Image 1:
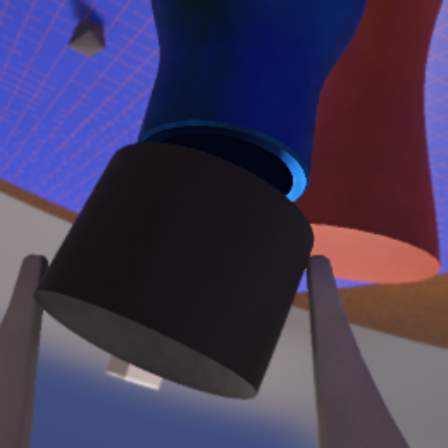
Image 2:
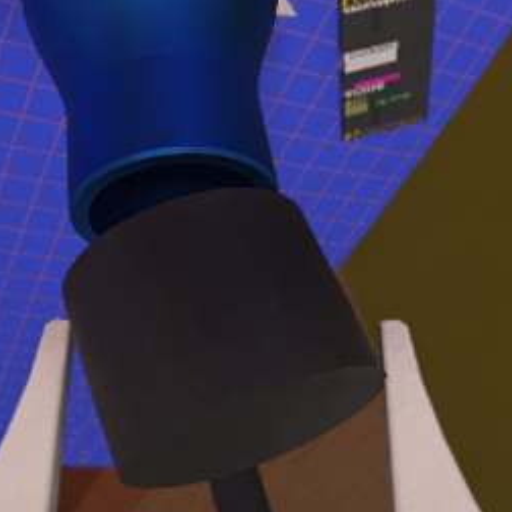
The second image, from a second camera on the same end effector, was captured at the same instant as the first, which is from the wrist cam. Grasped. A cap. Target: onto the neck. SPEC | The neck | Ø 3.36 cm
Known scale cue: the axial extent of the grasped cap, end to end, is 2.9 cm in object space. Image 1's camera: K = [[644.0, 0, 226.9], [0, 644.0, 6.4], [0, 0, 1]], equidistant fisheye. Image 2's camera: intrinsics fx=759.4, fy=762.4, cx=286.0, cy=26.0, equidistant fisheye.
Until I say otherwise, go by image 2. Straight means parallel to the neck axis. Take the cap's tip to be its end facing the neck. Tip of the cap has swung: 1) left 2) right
1
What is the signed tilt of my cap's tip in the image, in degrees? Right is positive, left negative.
-12°
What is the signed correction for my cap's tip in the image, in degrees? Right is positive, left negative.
12°
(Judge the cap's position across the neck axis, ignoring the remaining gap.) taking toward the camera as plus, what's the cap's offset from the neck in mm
-1.9 mm
